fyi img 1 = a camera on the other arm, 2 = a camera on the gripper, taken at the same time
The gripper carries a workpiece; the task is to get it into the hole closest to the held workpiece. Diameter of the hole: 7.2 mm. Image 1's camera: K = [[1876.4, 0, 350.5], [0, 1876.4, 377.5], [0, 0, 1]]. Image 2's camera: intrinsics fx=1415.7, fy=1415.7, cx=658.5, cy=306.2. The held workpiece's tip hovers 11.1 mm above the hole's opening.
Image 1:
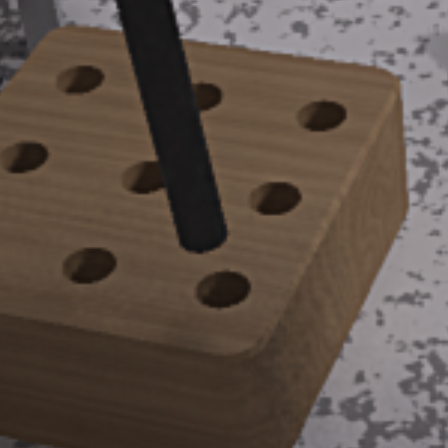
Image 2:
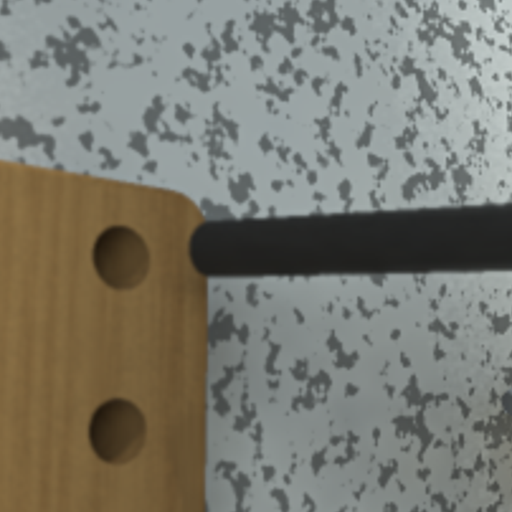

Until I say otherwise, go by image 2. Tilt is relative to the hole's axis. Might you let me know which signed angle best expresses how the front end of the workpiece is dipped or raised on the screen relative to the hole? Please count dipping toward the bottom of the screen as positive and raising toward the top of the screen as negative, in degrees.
-4.3°
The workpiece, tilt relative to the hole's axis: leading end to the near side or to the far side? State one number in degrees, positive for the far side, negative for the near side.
1.1
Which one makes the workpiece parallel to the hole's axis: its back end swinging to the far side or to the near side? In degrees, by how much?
1.1° to the far side
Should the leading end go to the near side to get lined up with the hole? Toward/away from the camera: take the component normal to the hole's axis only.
Yes
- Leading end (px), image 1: x=204, y=239
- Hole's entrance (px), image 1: x=222, y=289
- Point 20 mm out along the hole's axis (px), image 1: x=203, y=166
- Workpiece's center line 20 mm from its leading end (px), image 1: x=170, y=105
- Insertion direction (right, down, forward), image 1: [0.07, 0.71, 0.70]
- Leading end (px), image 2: x=210, y=249
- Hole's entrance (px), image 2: x=121, y=257
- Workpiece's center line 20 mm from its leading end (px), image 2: x=341, y=244
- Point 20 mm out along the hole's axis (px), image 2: x=243, y=238
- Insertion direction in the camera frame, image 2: [-0.83, 0.08, 0.55]
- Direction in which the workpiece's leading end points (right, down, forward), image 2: [-0.83, 0.00, 0.56]
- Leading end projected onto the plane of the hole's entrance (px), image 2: x=145, y=259
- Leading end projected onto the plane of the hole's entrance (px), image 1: x=215, y=305
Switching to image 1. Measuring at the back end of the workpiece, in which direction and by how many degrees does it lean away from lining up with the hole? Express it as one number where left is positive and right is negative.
+3.9°
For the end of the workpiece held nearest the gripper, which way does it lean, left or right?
left
